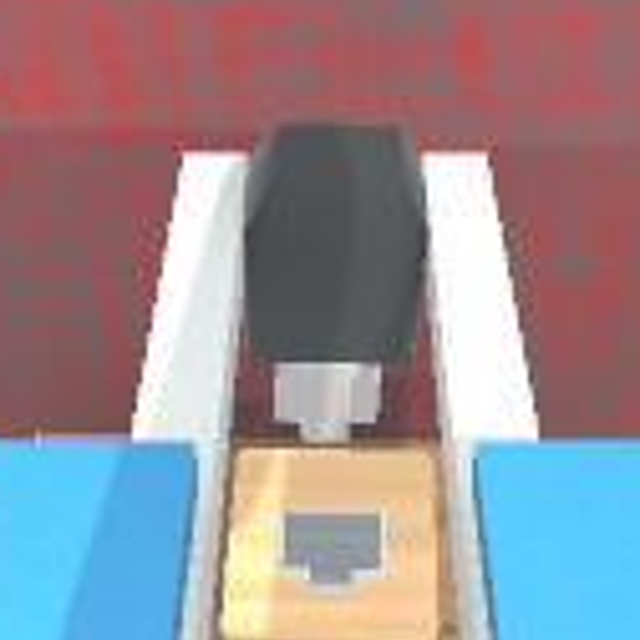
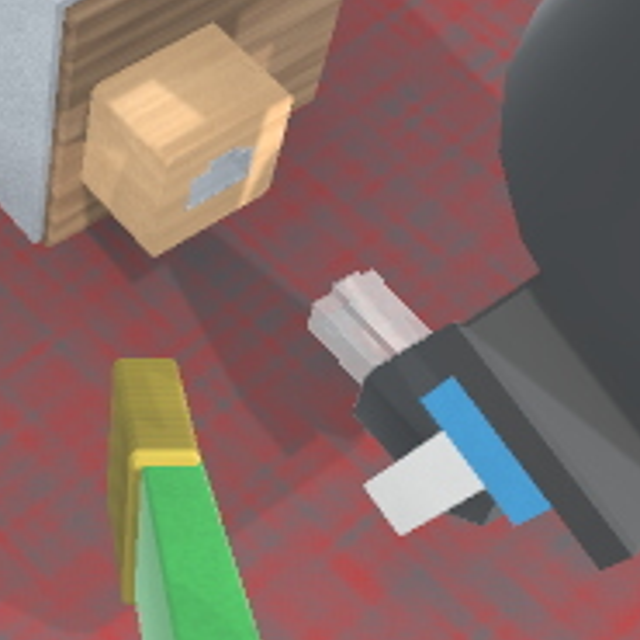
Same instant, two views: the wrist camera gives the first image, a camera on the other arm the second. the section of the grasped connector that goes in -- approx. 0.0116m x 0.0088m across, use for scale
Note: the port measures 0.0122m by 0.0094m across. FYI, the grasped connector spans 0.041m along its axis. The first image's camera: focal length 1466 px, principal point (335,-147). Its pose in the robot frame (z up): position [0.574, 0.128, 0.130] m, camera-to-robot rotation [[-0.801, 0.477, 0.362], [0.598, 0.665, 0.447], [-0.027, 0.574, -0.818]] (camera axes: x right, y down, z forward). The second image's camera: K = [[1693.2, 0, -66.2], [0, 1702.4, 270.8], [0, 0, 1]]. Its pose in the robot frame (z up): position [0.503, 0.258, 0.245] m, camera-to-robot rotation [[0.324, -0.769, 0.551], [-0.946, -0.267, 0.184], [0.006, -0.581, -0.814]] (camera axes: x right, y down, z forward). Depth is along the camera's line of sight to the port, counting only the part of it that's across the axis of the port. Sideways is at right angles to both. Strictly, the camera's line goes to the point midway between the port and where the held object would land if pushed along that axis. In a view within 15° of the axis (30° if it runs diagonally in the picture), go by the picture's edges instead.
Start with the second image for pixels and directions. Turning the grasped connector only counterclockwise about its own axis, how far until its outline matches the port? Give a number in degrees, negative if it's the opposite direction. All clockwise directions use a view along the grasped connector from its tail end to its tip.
-2

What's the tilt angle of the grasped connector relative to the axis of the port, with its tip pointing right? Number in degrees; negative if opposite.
2

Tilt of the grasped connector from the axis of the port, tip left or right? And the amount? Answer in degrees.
2° right

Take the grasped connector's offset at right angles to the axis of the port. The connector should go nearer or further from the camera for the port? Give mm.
Nearer, 1 mm.

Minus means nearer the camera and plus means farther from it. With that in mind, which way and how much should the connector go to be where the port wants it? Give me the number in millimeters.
-1 mm

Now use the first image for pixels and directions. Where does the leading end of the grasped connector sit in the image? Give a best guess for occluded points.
(325,398)

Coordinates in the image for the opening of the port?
(332,540)

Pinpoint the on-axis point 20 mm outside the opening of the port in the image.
(332,448)

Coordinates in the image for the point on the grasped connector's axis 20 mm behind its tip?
(331,288)

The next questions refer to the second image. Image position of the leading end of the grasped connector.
(338,297)

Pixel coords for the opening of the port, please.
(220,177)

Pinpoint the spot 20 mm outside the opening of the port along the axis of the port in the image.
(302,260)

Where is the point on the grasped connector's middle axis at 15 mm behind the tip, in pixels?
(402,366)

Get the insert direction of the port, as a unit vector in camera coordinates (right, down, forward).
[-0.56, -0.67, 0.48]

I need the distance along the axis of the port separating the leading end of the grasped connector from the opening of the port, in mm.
28

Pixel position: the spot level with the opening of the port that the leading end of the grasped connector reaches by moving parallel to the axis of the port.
(223,180)

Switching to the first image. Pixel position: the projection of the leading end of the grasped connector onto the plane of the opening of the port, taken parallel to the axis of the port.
(326,531)
